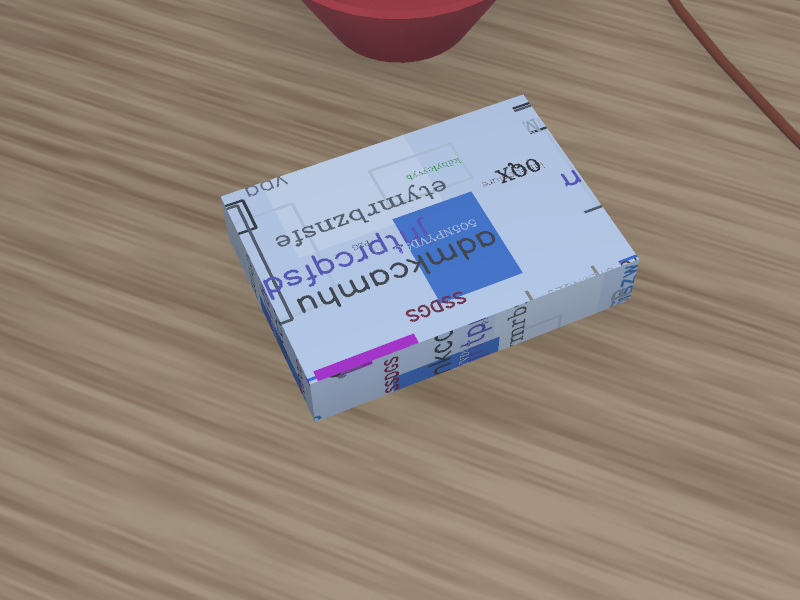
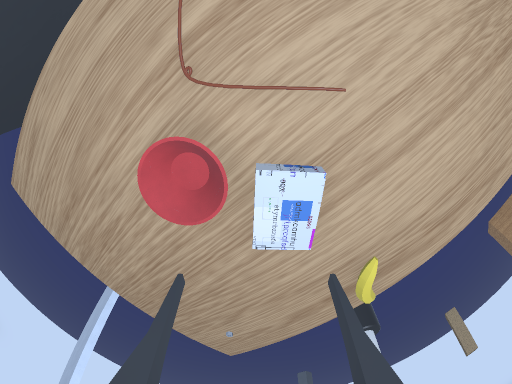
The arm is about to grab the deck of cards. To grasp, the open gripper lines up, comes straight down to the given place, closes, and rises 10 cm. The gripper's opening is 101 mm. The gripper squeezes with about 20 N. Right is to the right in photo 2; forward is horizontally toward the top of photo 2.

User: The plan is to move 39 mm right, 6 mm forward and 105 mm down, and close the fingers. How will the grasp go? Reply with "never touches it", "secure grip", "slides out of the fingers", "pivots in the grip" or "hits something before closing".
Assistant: secure grip

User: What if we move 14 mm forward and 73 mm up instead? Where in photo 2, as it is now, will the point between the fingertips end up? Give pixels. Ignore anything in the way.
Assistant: (256, 383)

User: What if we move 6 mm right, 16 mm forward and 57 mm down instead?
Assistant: (263, 216)

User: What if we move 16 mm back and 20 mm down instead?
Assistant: (256, 274)

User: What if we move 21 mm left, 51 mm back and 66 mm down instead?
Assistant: (236, 264)

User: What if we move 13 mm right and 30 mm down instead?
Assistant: (272, 251)

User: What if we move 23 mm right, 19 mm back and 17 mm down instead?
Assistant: (285, 279)

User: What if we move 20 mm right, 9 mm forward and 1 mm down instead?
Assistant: (287, 270)

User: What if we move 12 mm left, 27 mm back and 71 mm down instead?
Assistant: (244, 244)
